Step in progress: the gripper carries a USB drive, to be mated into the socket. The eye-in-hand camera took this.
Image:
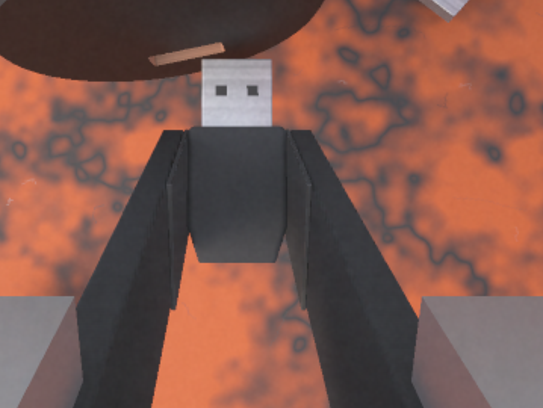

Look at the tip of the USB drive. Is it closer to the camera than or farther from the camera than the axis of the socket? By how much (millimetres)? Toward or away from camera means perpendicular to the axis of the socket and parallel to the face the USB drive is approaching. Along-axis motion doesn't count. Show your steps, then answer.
Tip at [236, 61], socket at [187, 54]
Gap along the axis ≈ 2.2 mm
Pushed straight in, it lands at [234, 50]
Its miss has a component of 3.9 px farther from the camera
Scale that way ≈ 1.85 px/mm
Offset = 3.9 / 1.85 = 2.1 mm
So: 2.1 mm farther

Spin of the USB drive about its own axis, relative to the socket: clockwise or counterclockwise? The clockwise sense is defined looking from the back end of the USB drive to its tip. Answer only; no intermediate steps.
Clockwise

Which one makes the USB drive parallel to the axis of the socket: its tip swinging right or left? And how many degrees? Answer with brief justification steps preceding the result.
Tip at [236, 61]
30 mm back along its center line: [237, 235]
If it were straight, that would be at [268, 232]
The difference has a component of 31.2 px left
At about 5.96 px/mm, that's 31.2 / 5.96 = 5.2 mm
Its back end leans asin(5.2 / 30) = 10° that way, so its tip points right
So: 10° left

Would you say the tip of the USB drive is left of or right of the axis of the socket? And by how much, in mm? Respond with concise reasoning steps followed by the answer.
Tip at [236, 61], socket at [187, 54]
Gap along the axis ≈ 2.2 mm
Pushed straight in, it lands at [234, 50]
Its miss has a component of 47.7 px right
Scale that way ≈ 5.75 px/mm
Offset = 47.7 / 5.75 = 8.3 mm
So: 8.3 mm right

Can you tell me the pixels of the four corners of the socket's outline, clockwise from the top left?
[146, 57], [221, 42], [225, 51], [155, 66]

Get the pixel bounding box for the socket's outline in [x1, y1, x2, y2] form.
[146, 42, 225, 66]

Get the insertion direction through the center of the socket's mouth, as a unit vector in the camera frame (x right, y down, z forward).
[-0.17, -0.97, 0.14]

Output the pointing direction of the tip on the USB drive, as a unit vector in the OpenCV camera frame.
[0.00, -0.99, 0.12]

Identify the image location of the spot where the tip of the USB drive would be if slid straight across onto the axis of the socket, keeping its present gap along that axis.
[189, 66]
